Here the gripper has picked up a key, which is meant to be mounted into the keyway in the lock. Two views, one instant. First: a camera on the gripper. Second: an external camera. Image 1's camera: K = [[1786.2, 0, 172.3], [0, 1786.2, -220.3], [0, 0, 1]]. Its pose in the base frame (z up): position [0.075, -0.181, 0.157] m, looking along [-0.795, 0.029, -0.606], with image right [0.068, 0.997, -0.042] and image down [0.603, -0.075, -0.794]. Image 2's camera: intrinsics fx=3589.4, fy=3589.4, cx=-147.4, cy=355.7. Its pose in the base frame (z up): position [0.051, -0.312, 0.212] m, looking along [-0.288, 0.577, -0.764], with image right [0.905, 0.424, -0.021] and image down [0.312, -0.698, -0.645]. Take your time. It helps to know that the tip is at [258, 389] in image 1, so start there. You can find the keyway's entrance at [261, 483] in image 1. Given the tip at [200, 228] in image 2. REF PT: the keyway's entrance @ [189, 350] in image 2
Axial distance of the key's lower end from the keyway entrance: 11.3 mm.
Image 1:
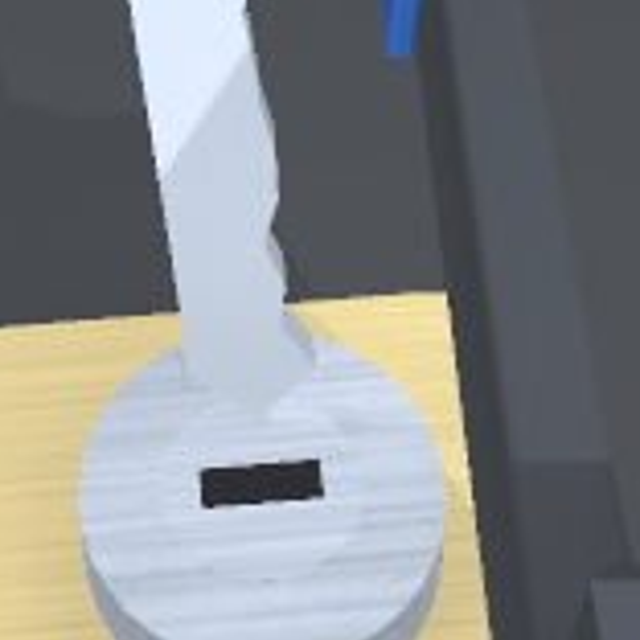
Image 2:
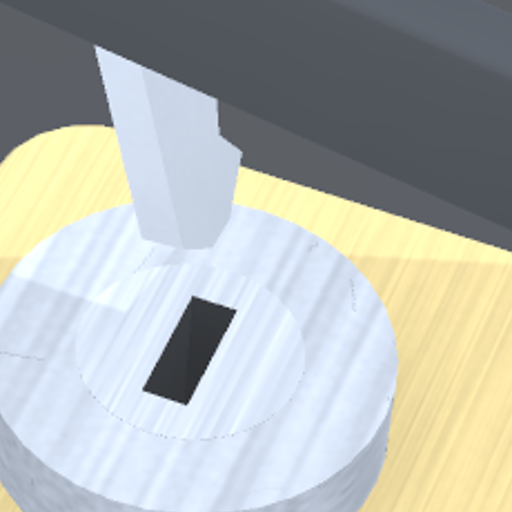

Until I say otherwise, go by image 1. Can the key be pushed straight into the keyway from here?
No. Swing the key's tail end 5 degrees right and 11 degrees to the near side, pivoting on its tip. Roll it 4 degrees counterclockwise, as seen from its tail end. Then slide it straight in.
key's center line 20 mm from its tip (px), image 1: [224, 146]
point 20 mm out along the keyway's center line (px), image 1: [257, 306]
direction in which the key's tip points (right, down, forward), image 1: [0.13, 0.89, 0.45]
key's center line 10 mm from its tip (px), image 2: [174, 111]
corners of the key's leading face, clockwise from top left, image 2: [188, 208], [229, 218], [212, 248], [171, 238]
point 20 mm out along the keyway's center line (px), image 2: [207, 124]
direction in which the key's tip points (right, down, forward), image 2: [0.22, 0.64, 0.74]
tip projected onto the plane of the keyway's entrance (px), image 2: [190, 351]
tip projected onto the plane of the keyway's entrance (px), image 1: [260, 484]
